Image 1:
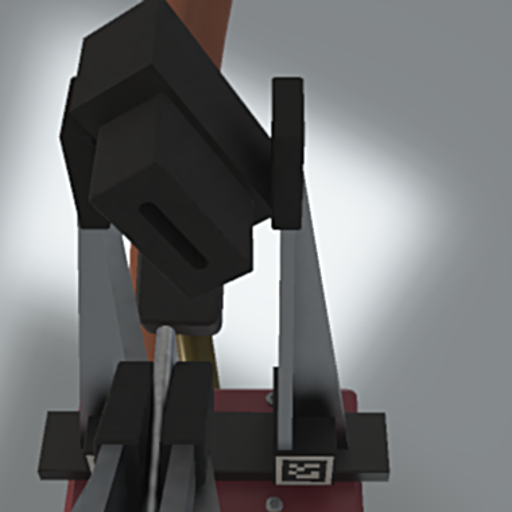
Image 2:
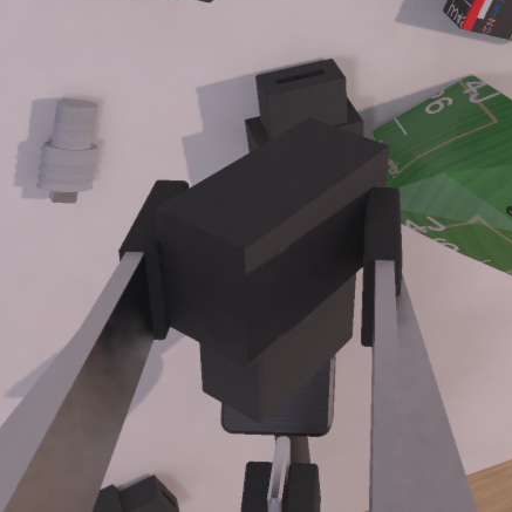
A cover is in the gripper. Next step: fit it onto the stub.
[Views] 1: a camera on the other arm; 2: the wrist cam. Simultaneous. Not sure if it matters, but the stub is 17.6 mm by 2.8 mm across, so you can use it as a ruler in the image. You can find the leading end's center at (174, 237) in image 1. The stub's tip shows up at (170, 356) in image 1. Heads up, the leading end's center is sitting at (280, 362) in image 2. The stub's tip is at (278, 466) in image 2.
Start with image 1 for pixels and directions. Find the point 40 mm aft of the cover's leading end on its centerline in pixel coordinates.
(182, 99)

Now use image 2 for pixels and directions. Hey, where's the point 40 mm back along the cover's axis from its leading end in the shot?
(281, 187)

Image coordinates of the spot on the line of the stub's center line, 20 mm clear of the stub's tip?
(277, 389)

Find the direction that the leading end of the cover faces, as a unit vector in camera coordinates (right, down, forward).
[-0.06, 0.85, 0.52]

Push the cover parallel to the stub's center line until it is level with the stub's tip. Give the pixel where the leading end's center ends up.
(282, 441)

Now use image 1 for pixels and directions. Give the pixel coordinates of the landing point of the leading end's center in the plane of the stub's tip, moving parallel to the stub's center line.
(166, 331)

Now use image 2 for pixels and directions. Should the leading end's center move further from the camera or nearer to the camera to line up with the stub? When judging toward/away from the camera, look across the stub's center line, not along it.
nearer

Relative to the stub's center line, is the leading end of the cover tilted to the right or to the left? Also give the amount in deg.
left, 1°

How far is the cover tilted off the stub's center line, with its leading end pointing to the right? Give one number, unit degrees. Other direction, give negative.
-1

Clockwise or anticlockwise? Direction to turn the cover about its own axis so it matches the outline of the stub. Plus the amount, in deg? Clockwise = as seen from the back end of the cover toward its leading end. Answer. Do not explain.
anticlockwise, 32°

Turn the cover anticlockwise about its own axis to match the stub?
yes

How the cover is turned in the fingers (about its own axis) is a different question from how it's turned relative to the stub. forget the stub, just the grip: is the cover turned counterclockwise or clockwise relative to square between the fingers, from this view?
clockwise

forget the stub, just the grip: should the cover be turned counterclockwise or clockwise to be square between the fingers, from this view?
counterclockwise

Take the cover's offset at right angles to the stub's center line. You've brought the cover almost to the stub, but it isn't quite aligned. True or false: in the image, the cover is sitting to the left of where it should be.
False

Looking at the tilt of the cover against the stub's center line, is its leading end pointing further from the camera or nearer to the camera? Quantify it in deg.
further, 4°
